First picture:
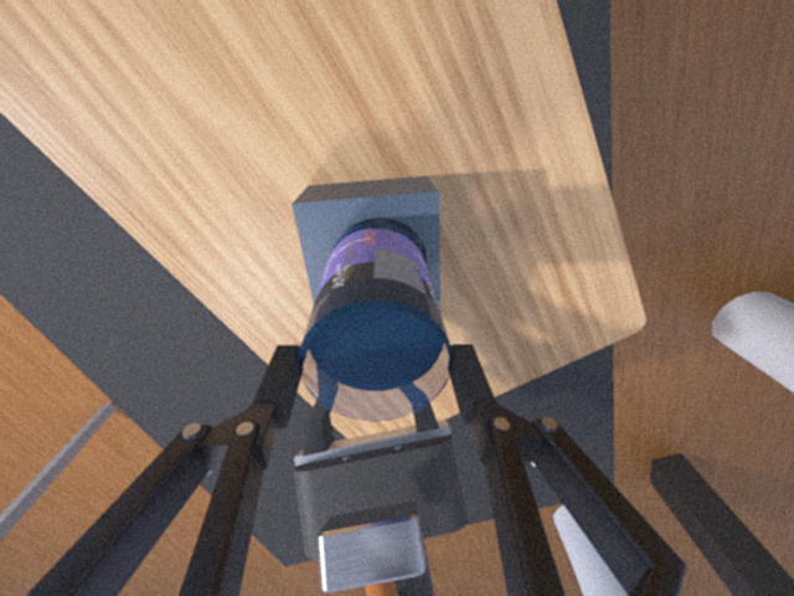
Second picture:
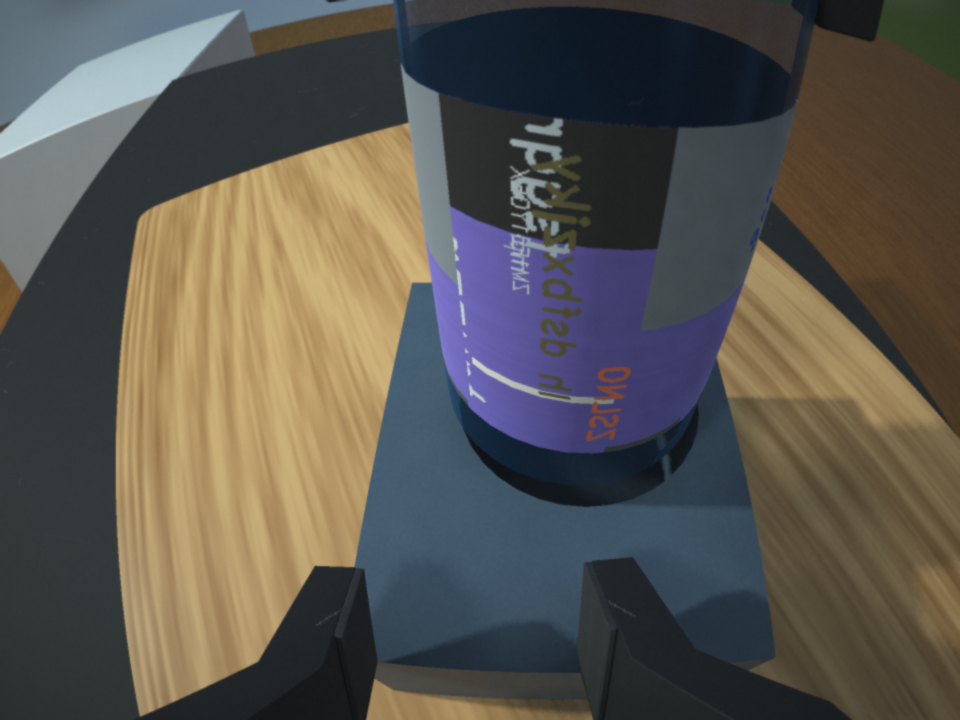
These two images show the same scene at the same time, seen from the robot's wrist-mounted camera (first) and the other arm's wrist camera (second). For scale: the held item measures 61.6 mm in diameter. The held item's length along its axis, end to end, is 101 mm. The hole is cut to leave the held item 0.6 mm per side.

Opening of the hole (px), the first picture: [380, 263]
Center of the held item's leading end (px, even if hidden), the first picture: [376, 267]
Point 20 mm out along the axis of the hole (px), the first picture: [381, 276]
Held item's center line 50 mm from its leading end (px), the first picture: [376, 305]
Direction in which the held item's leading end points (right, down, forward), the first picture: [-0.05, -0.48, 0.87]
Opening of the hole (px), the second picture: [580, 396]
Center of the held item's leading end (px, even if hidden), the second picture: [572, 378]
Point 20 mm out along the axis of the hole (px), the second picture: [588, 343]
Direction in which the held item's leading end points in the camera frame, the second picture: [0.05, 0.66, 0.75]
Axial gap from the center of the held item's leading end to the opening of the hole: 6.5 mm
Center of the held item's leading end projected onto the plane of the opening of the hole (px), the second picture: [570, 394]
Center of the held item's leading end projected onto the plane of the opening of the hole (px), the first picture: [376, 263]
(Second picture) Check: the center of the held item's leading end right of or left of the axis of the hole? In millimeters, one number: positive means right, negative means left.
-2.6
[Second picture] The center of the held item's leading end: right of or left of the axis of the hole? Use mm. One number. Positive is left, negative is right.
2.6
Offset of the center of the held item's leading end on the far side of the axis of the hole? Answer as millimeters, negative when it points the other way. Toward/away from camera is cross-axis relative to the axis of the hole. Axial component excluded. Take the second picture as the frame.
0.1
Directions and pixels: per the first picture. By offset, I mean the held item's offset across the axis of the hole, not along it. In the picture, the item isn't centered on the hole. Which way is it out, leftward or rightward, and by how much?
Leftward, 2.6 mm
